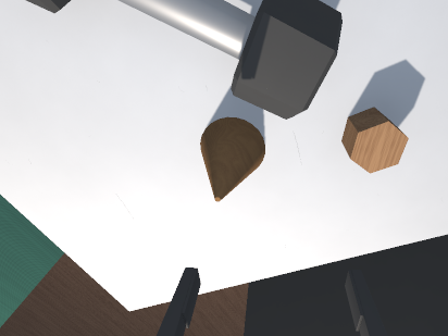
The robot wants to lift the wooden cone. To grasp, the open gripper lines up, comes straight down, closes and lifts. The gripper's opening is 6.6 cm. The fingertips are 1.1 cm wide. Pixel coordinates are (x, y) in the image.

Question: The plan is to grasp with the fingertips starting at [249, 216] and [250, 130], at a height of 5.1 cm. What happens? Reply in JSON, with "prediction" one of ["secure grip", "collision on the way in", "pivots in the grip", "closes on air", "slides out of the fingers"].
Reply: {"prediction": "closes on air"}
